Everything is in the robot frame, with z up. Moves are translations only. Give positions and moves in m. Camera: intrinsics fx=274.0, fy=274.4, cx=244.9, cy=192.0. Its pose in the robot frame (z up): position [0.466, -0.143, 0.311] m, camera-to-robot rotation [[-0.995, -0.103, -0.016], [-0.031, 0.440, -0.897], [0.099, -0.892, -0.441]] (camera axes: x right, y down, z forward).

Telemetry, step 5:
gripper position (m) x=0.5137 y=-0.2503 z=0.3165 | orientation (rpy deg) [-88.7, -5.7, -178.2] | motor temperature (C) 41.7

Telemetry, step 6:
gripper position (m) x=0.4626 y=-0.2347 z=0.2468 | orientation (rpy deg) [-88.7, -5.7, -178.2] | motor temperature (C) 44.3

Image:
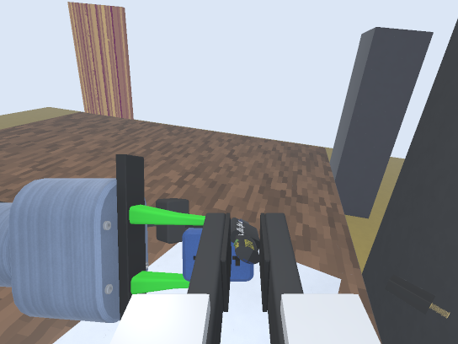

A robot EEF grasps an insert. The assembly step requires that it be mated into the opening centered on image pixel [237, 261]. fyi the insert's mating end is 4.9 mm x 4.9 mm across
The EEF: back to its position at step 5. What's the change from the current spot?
x=0.0511 y=-0.0156 z=0.0697
